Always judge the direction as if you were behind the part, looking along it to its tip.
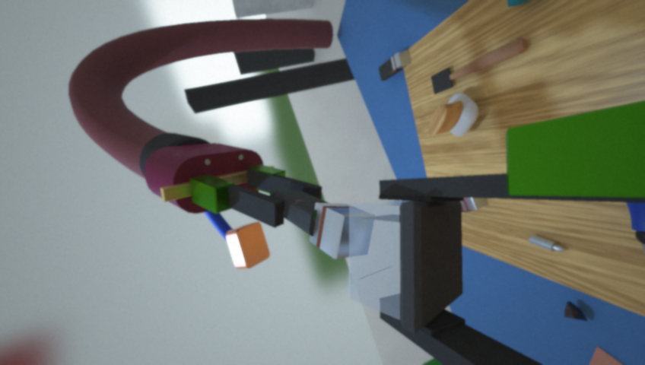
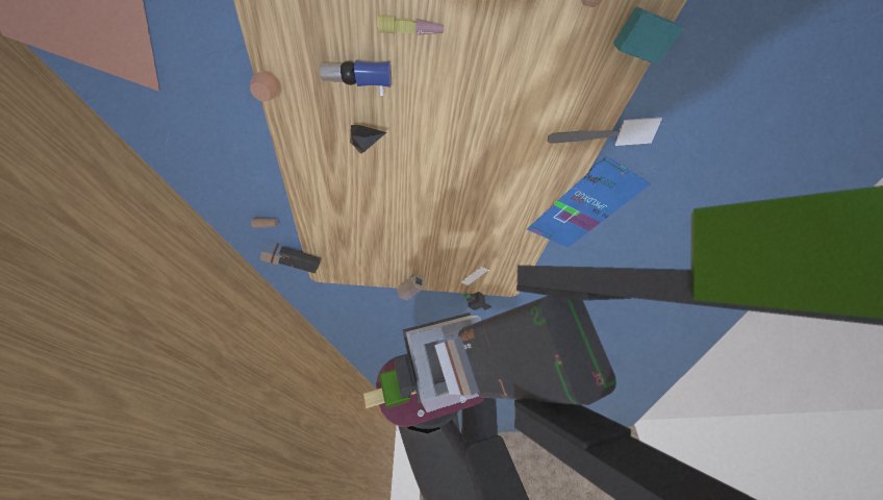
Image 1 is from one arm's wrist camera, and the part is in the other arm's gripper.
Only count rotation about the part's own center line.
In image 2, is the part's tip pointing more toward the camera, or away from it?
away
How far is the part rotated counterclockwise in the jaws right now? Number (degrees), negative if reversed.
14
